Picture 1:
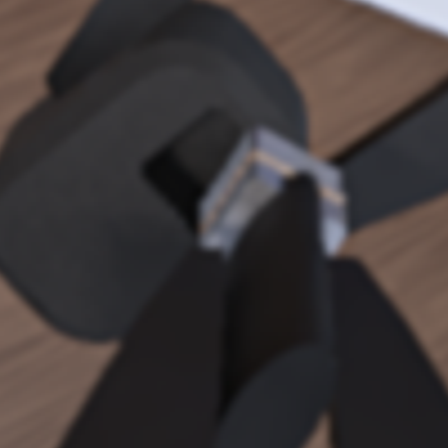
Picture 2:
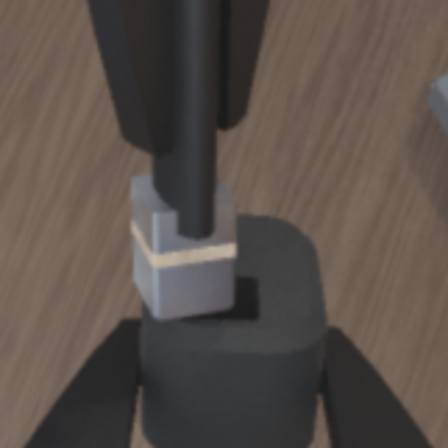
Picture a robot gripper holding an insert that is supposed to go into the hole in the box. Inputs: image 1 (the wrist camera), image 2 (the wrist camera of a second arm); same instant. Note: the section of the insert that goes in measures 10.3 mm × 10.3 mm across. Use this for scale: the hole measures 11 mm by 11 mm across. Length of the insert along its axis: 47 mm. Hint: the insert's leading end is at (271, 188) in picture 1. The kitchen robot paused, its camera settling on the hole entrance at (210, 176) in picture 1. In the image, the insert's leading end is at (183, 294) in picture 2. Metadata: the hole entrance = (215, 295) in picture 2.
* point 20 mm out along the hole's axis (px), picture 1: (199, 252)
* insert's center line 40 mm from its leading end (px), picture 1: (272, 378)
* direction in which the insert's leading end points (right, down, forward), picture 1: [0.05, -0.34, 0.94]
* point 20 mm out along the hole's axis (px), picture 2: (223, 152)
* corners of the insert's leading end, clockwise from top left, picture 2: (134, 281), (208, 269), (233, 308), (156, 321)
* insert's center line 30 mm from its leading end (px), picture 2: (183, 60)
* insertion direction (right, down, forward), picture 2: [-0.03, 0.87, 0.50]
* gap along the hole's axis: 2.9 mm
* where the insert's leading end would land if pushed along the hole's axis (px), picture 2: (182, 314)
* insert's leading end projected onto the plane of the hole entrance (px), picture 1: (272, 178)
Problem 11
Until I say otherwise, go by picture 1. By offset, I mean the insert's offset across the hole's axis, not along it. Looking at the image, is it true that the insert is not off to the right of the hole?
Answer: No
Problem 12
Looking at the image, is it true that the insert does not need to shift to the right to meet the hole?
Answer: Yes
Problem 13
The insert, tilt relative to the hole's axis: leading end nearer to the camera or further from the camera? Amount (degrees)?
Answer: nearer, 1°
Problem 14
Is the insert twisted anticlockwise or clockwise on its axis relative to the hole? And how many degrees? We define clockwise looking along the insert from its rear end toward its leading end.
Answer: anticlockwise, 19°
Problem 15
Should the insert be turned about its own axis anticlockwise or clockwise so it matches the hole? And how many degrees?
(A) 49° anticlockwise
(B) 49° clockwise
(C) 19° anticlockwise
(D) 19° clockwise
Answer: D
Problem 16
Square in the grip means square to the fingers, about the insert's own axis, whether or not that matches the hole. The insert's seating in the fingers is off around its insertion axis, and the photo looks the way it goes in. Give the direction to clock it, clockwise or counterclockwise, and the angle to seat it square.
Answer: counterclockwise, 27°
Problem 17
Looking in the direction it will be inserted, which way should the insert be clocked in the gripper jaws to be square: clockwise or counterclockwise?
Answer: Counterclockwise
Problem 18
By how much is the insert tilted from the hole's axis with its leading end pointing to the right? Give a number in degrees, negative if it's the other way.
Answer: -1
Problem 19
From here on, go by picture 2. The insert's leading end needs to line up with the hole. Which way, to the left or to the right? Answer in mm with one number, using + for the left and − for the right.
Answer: -4.1
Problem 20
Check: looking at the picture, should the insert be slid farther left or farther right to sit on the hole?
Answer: Farther right
